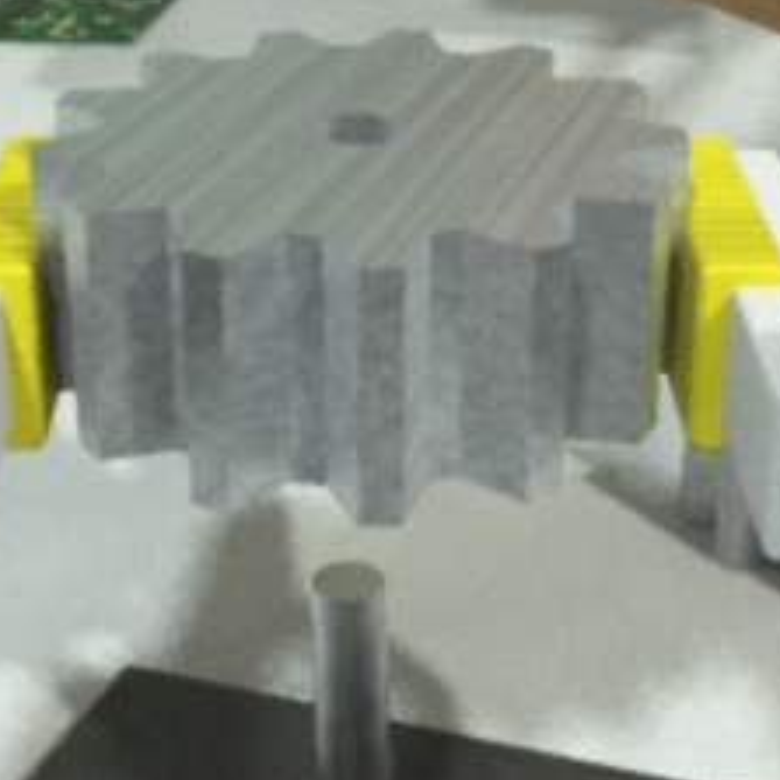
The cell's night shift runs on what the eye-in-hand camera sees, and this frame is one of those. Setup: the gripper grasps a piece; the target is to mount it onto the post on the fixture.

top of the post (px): (347, 580)
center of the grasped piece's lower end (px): (360, 353)
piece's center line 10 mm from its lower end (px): (360, 234)
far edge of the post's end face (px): (347, 561)
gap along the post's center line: 20.4 mm
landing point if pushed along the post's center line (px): (366, 585)
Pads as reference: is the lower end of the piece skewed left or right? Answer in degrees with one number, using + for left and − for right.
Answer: 0
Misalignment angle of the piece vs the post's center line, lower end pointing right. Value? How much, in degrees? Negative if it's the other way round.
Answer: -1
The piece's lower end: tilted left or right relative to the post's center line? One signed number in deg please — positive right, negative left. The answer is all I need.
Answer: -1
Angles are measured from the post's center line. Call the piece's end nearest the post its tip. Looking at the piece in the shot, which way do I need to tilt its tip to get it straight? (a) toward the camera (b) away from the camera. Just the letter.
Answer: a
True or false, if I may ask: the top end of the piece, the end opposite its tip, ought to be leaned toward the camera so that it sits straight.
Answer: False
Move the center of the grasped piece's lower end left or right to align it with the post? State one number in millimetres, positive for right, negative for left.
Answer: -1.5
